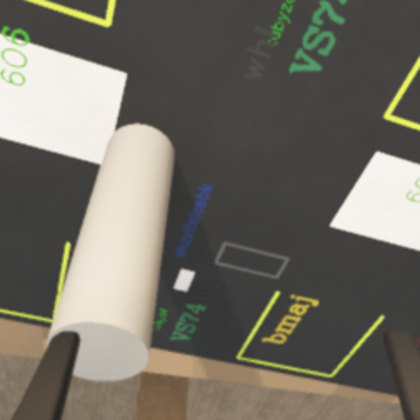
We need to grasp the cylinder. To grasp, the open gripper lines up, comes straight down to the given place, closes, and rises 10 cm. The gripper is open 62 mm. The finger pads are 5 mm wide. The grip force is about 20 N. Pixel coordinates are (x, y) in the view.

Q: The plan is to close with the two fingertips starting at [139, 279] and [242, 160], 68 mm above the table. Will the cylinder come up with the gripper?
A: No.
